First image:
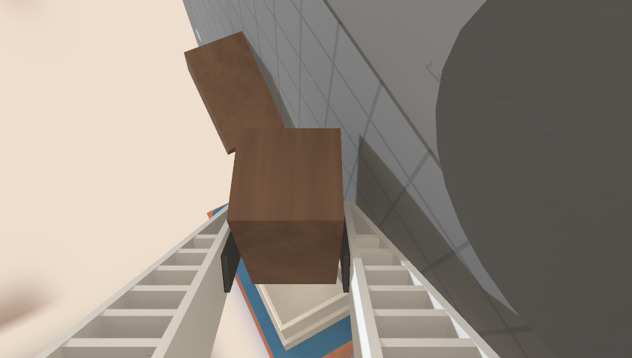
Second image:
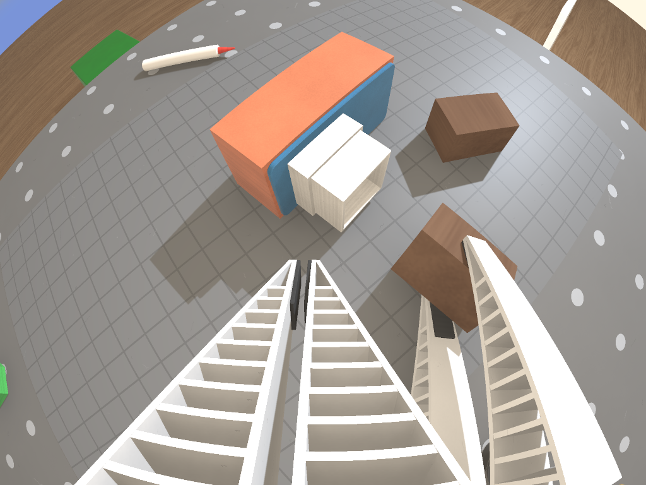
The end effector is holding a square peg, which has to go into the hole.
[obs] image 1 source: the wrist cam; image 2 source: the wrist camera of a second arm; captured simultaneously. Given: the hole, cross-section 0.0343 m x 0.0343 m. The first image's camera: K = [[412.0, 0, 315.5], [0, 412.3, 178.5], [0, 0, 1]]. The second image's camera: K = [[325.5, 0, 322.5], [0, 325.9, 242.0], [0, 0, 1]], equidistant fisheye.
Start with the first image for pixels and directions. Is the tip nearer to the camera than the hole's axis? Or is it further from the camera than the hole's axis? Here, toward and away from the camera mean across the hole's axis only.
Nearer
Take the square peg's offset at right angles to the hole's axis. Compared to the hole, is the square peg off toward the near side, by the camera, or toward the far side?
Toward the near side, 1.2 mm.
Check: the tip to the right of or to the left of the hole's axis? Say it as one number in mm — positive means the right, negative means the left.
0.3
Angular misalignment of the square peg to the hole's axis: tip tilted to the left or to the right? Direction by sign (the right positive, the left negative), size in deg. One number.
-2.2
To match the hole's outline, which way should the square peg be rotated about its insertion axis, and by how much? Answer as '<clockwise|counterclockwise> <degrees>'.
counterclockwise 28.0
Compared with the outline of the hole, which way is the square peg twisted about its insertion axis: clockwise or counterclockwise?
It's twisted clockwise.
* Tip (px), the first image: [295, 245]
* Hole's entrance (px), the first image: [300, 272]
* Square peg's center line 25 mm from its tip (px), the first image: [292, 215]
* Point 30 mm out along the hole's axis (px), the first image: [295, 247]
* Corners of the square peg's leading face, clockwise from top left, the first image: [258, 210], [334, 210], [336, 284], [252, 284]
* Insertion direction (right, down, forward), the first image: [0.04, 0.53, 0.85]
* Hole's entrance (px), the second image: [365, 193]
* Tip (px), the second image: [417, 235]
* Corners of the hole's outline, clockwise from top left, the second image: [389, 154], [380, 188], [343, 229], [345, 201]
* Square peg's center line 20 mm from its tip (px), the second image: [447, 260]
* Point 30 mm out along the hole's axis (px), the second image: [411, 228]
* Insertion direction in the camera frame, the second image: [-0.76, -0.61, 0.24]
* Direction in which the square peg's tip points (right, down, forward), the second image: [-0.75, -0.63, 0.21]
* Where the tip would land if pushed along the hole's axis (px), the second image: [363, 195]
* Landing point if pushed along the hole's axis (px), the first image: [301, 274]
